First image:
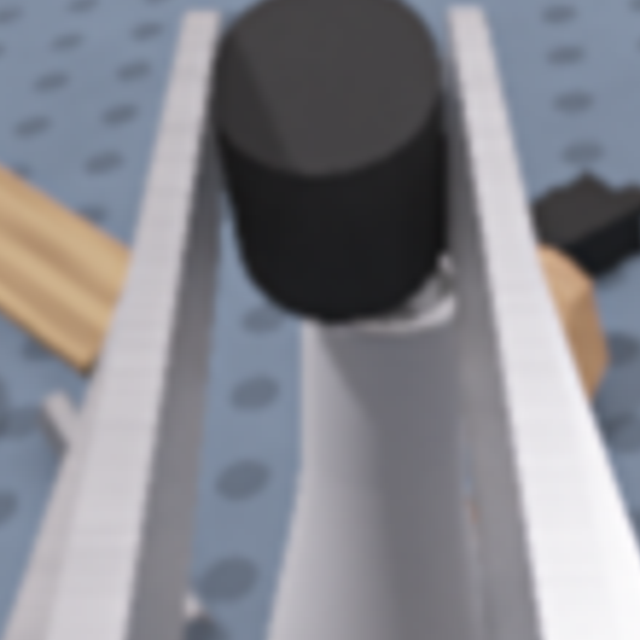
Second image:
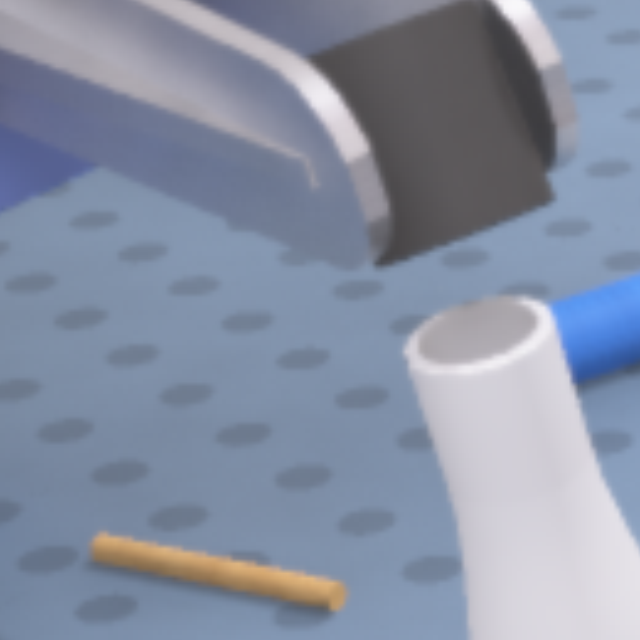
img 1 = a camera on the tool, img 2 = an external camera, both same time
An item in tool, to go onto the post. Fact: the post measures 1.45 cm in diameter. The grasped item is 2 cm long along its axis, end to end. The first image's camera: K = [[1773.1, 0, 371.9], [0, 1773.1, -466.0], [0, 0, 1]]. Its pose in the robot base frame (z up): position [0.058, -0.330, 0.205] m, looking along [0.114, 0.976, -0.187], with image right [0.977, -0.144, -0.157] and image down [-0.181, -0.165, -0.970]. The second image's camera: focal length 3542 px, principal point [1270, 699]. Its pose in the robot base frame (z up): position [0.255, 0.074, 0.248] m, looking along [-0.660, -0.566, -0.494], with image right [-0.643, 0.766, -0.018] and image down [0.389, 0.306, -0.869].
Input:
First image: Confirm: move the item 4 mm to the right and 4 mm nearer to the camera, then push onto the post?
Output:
No. That move goes the wrong way. Tilt the item's tail end 4.0° to the right and 24.3° further from the camera, pivoting on its leading end. Shift the item 4 mm to the right and 4 mm further from the camera. Then push it straight on.
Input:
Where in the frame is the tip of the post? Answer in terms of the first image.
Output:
[384, 282]
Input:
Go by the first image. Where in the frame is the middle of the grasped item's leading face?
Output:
[343, 225]
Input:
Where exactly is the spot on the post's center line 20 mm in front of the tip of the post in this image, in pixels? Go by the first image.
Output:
[385, 72]
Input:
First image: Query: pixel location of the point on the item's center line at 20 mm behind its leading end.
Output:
[324, 75]
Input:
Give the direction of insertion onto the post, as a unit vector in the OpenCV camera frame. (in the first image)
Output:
[0.00, 0.98, 0.19]
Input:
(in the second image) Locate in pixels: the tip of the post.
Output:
[478, 333]
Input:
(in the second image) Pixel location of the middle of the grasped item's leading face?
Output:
[466, 234]
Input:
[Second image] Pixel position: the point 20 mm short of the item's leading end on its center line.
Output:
[382, 36]
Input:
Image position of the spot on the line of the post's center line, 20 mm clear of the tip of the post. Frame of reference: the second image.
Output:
[420, 147]
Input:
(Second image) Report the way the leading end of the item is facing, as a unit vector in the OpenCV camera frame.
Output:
[0.35, 0.91, 0.22]
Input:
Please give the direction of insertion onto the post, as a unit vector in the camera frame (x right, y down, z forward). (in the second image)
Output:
[0.14, 0.80, 0.58]
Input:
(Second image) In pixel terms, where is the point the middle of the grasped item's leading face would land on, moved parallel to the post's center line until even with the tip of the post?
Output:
[488, 306]
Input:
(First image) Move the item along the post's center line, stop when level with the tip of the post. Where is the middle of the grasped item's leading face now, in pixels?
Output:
[343, 308]
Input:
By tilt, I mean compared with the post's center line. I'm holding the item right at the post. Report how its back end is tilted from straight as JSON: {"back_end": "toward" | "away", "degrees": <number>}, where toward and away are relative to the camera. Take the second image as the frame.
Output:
{"back_end": "away", "degrees": 23.9}
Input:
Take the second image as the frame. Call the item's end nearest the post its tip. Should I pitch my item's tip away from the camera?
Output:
Yes.
